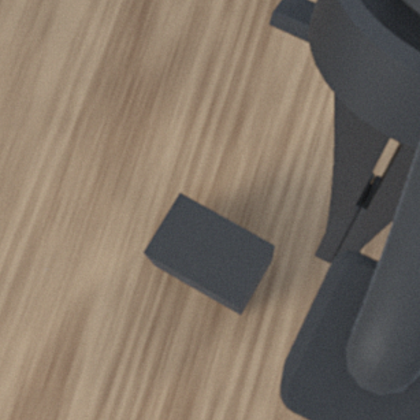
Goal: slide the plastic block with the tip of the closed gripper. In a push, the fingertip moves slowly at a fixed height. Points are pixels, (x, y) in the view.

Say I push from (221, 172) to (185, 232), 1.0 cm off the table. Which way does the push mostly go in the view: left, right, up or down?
down

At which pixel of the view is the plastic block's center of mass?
(211, 256)

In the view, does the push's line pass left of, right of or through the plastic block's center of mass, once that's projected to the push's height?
Left of it

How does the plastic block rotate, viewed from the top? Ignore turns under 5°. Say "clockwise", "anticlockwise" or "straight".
anticlockwise
